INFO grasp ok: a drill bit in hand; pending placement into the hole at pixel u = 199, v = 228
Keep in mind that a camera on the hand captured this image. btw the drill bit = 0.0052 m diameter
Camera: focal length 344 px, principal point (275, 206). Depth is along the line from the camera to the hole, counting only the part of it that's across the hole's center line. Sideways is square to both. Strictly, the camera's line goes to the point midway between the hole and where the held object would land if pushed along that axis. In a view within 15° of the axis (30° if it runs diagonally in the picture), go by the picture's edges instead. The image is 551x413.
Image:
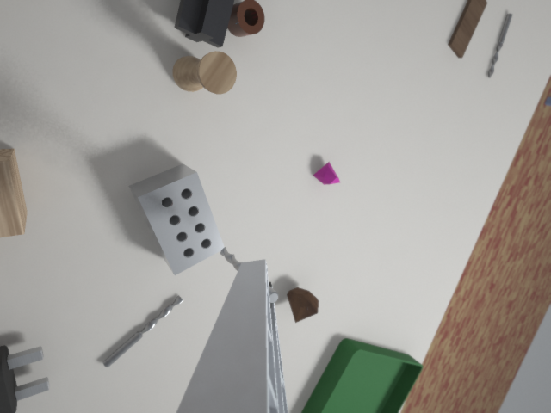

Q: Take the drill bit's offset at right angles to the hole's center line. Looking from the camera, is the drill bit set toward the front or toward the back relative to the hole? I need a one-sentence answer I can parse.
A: It is set toward the back.

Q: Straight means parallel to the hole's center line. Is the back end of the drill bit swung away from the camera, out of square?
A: No

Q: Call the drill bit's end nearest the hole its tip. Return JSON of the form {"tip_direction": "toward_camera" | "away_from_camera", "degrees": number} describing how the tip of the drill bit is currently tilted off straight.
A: {"tip_direction": "away_from_camera", "degrees": 8}

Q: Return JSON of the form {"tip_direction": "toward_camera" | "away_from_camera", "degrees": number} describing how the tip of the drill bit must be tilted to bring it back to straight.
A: {"tip_direction": "toward_camera", "degrees": 8}
